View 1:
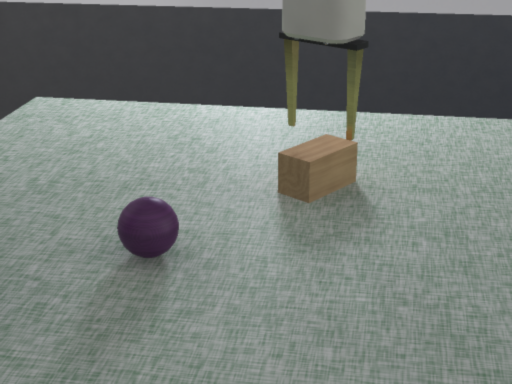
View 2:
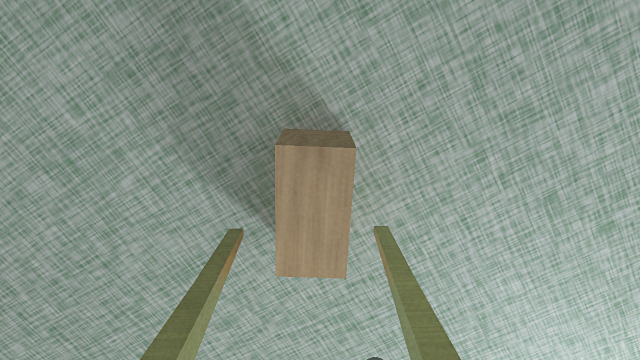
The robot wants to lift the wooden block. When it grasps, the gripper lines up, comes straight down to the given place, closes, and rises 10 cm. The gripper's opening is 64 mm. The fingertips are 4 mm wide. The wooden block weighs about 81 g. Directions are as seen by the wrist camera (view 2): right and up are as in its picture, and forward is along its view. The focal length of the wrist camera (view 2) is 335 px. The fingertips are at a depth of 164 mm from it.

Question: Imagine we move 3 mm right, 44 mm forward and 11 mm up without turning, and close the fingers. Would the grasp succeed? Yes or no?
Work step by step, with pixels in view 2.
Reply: Open fingertips: (264, 202) and (367, 200)
Their height above the table: 14 mm
Way in: clear.
The fingers overlap it by 29 mm from their tips.
Width at the pads: 40 mm
Once gripped, the pads press on it head-on.
Weight: about 81 g
Center of mass: (313, 201), 4 mm horizontally from the middle of where it's gripped
The pads can hold that.
Answer: Yes

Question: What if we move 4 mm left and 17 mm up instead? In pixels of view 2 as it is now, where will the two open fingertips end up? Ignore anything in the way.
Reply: (236, 197) and (366, 194)

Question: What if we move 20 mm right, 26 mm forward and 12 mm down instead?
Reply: (289, 245) and (401, 243)

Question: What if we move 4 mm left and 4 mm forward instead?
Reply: (238, 230) and (365, 227)

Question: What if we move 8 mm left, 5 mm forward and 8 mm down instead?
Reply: (229, 246) and (356, 243)

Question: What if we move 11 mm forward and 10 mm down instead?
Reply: (248, 247) and (370, 245)

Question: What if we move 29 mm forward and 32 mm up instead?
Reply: (255, 167) and (365, 165)

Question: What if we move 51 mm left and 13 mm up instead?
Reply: (139, 203) and (269, 201)

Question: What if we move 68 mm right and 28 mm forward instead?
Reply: (372, 223) and (484, 221)
